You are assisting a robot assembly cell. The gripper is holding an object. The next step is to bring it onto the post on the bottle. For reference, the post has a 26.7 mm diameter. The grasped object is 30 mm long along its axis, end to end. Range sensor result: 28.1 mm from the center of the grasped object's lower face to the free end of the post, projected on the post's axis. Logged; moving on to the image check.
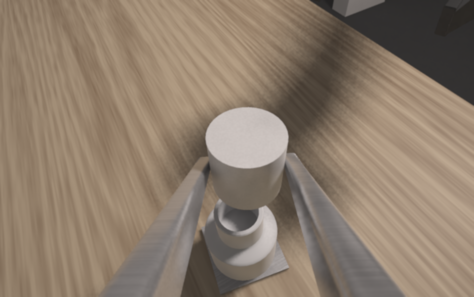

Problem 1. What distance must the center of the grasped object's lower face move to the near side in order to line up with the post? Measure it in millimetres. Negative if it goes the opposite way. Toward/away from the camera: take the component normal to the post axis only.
+1.7
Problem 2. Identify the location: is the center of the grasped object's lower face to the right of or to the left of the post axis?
right
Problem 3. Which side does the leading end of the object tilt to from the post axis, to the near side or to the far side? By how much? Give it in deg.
2 degrees to the near side
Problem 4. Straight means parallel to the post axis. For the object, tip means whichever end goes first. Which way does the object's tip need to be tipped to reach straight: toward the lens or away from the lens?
Away from the lens, by 2°.
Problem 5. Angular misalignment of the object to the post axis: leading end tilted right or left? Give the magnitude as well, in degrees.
2 degrees left
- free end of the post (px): (238, 211)
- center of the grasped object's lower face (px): (246, 179)
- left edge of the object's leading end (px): (212, 182)
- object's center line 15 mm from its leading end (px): (246, 159)
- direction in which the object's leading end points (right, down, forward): [0.03, 0.65, 0.76]
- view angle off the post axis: 26 degrees
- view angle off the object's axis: 34 degrees
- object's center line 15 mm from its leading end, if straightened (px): (245, 160)
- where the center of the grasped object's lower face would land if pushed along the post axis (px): (248, 207)
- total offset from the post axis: 6.0 mm
